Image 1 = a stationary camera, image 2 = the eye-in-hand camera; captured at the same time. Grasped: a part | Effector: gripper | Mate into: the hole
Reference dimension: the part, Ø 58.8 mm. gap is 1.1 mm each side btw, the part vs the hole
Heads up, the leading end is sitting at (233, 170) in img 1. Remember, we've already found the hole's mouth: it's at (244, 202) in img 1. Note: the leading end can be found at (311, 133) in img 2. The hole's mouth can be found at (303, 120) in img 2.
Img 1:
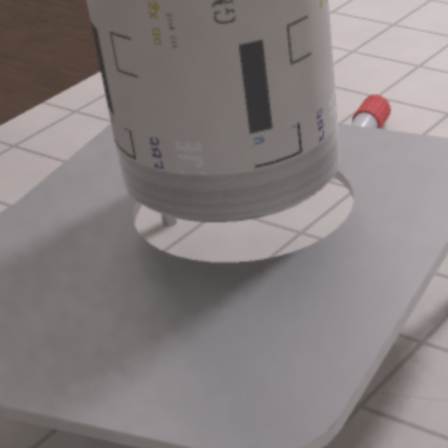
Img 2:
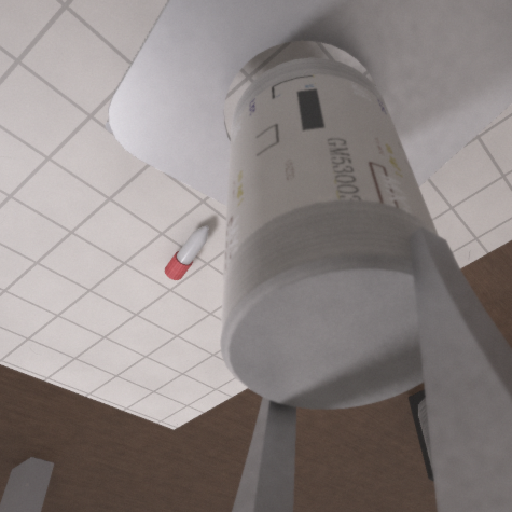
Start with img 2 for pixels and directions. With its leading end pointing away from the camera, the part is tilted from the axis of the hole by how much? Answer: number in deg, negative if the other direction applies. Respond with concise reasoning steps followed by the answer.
If it were straight, the part would be seen about 31° from end-on
It's seen about 31° from end-on
Its rear end leans 31 - 31 = 0°
Final answer: 0
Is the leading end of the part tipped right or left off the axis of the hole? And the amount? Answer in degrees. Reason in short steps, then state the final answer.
Leading end at (311, 133)
50 mm back along its center line: (325, 219)
If it were straight, that would be at (325, 219)
The difference has a component of 0.0 px right
At about 3.29 px/mm, that's 0.0 / 3.29 = 0.0 mm
Its rear end leans asin(0.0 / 50) = 0° that way
Final answer: 0°
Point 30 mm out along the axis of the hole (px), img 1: (231, 103)
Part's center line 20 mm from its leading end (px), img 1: (223, 102)
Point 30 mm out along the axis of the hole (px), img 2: (310, 163)
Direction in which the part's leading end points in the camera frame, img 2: [-0.12, -0.70, 0.71]
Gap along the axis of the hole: 10.6 mm
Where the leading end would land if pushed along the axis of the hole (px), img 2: (308, 119)
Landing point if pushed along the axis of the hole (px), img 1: (237, 204)
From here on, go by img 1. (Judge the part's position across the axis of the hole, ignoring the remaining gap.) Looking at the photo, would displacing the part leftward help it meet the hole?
No
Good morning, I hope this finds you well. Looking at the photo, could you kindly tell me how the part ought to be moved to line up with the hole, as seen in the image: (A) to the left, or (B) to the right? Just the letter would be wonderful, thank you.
B
